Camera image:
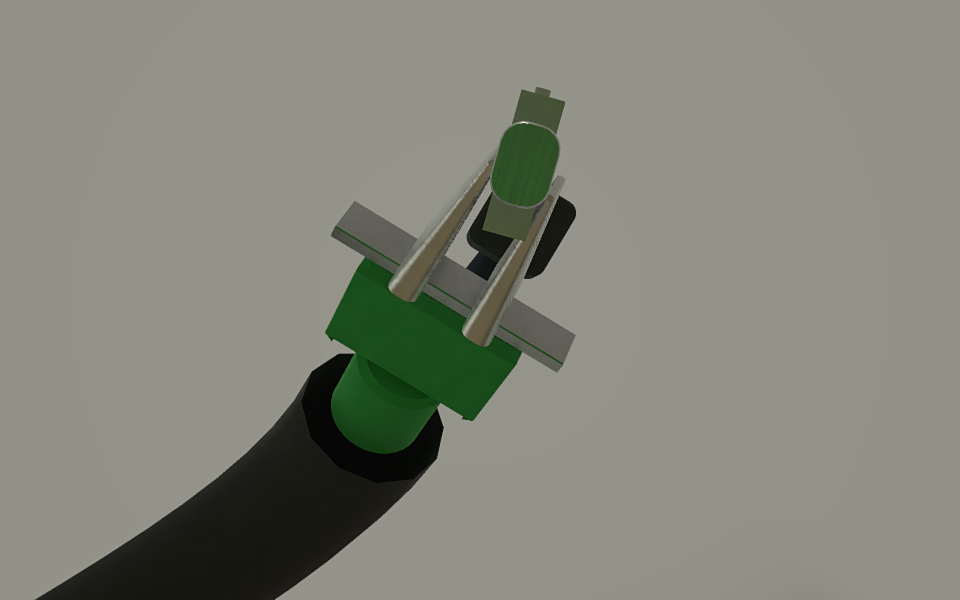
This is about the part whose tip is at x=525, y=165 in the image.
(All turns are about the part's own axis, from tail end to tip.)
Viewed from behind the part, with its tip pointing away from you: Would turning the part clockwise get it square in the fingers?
No
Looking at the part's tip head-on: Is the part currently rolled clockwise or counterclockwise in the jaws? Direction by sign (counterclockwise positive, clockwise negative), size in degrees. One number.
16
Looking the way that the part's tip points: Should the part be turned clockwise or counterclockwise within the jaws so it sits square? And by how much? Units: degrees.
Counterclockwise, 16°
